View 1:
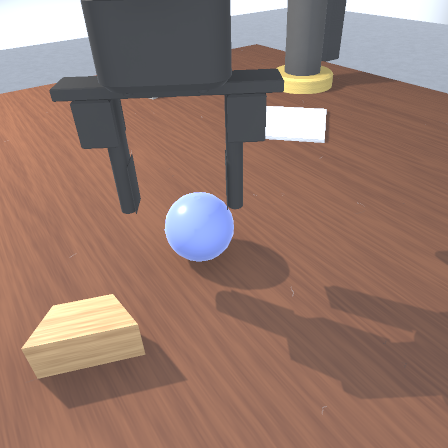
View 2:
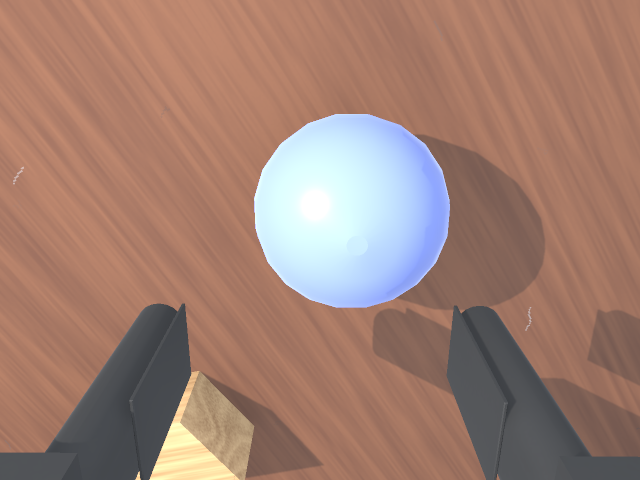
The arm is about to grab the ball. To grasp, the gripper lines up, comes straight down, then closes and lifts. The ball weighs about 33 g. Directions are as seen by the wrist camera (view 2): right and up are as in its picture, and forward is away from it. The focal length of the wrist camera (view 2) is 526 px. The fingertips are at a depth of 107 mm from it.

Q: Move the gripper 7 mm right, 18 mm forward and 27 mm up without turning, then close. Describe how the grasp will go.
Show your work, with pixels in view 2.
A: Open fingertips: [235, 210] and [459, 211]
Their height above the table: 28 mm
Way in: clear.
The fingers overlap it by 19 mm from their tips.
Width at the pads: 45 mm
Once gripped, the pads press on it about 10° from head-on.
Weight: about 33 g
Center of mass: [351, 211], 2 mm horizontally from the middle of where it's gripped
The pads can hold that.
Answer: It's held firmly, and lifts cleanly.
